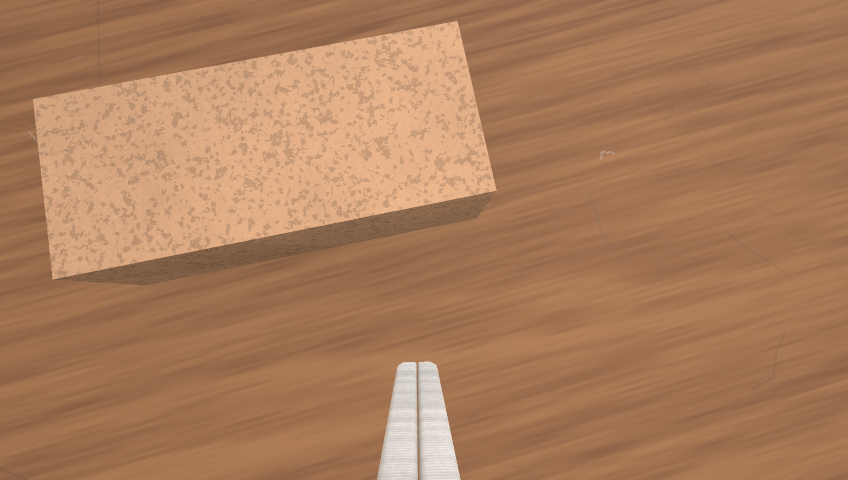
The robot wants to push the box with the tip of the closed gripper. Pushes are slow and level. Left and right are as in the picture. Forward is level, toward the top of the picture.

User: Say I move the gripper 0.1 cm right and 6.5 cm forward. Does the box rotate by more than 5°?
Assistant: Yes.

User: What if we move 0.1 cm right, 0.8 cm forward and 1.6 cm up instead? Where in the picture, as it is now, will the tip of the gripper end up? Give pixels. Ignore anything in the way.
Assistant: (422, 344)

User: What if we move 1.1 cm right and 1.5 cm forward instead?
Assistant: (470, 302)
